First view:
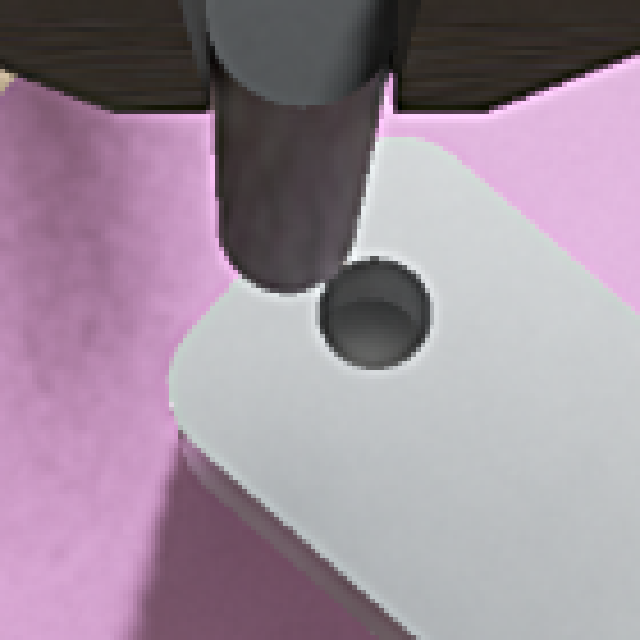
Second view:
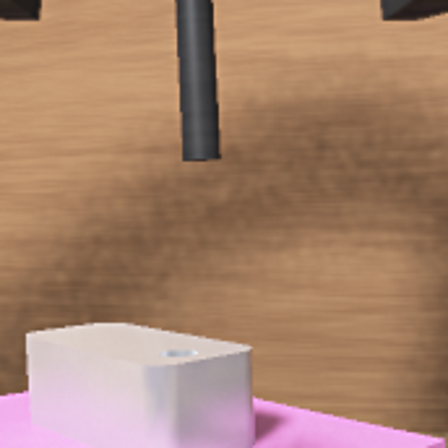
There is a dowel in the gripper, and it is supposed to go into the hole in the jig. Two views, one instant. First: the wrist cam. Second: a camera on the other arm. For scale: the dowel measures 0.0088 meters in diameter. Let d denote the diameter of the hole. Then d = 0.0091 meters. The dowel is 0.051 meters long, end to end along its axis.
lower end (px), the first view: (287, 225)
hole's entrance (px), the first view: (374, 313)
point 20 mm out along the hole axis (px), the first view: (382, 257)
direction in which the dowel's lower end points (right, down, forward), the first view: [-0.02, 0.07, 1.00]
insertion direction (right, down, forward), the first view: [0.00, 0.11, 0.99]
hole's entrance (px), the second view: (178, 353)
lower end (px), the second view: (201, 160)
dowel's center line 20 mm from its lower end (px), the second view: (197, 73)
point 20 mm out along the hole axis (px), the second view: (174, 267)
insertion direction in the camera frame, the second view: [0.04, 1.00, 0.01]
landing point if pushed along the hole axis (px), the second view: (209, 350)
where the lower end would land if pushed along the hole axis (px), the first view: (290, 355)

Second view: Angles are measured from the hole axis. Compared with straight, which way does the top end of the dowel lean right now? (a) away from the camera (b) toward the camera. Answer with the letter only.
a

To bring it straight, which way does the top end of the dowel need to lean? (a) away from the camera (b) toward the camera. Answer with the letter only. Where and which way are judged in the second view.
b

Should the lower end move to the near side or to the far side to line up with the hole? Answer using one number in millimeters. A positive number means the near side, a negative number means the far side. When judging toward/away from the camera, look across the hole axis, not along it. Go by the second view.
1.9

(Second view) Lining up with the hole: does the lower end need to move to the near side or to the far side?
near side

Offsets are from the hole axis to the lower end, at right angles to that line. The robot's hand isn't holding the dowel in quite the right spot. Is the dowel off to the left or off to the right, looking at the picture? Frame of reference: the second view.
It's off to the right.

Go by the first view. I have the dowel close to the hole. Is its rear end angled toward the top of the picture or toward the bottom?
Bottom

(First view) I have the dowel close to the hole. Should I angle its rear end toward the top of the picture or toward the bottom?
Top
